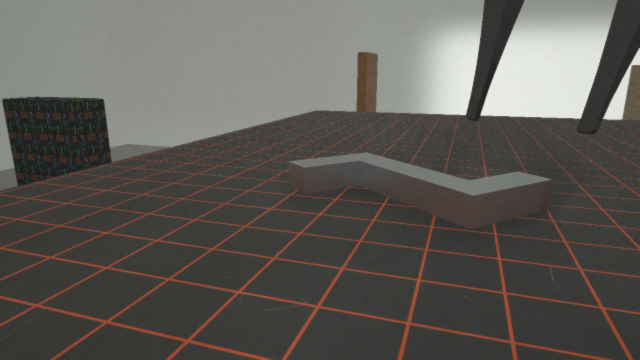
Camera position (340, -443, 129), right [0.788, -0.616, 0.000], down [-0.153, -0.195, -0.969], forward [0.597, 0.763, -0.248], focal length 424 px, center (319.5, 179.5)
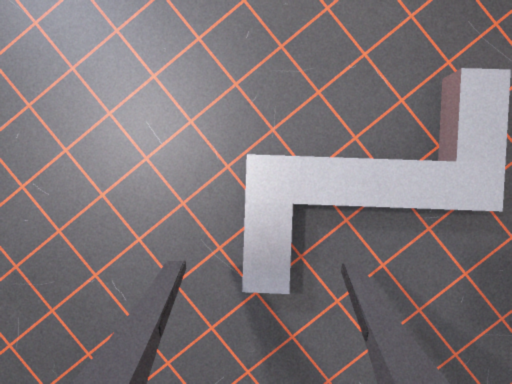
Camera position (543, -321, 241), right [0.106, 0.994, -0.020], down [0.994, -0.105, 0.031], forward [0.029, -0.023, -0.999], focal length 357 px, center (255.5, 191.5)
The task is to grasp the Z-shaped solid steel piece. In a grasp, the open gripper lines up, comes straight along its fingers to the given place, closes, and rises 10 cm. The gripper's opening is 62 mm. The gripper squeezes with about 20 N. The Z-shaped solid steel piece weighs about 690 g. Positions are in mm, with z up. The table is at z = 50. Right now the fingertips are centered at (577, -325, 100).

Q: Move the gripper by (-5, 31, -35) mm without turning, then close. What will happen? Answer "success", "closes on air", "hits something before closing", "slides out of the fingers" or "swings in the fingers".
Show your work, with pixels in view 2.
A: Open fingertips: (261, 231) and (387, 233)
Their height above the table: 15 mm
Way in: a finger hits the Z-shaped solid steel piece at (260, 237).
Answer: hits something before closing

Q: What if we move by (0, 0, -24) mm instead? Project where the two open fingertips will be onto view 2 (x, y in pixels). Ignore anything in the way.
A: (197, 252) and (330, 255)

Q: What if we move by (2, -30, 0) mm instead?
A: (112, 276) and (266, 279)

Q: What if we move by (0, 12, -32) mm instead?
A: (224, 246) and (351, 249)

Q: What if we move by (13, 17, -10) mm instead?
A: (233, 284) and (378, 287)
